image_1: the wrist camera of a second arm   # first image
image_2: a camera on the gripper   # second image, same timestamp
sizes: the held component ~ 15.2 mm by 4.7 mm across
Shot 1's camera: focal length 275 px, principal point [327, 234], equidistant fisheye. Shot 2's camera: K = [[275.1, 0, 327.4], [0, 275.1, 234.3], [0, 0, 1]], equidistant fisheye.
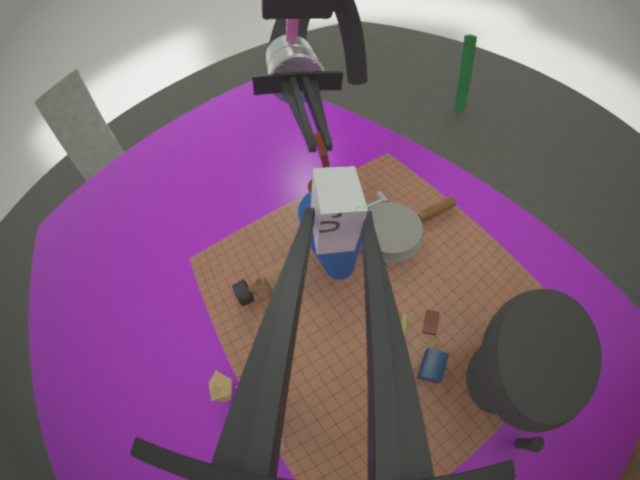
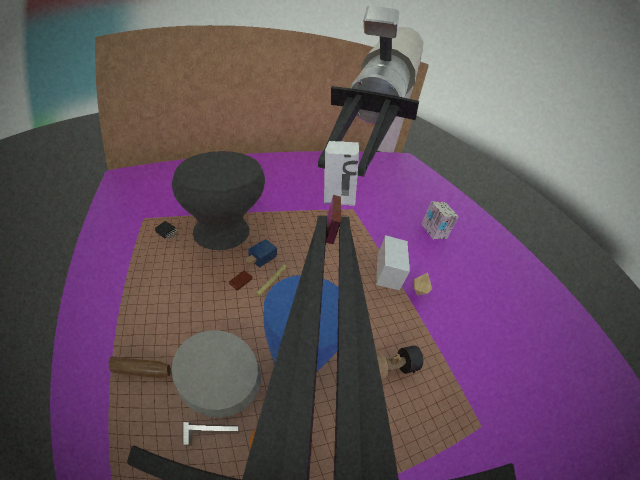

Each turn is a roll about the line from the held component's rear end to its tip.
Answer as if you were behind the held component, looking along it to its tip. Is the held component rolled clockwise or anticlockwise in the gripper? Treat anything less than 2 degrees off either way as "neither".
Clockwise
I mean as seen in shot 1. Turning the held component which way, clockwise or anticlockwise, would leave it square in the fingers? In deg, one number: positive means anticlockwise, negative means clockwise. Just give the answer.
-12
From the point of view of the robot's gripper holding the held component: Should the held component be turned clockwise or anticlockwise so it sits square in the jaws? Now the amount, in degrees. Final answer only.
Anticlockwise, 12 degrees
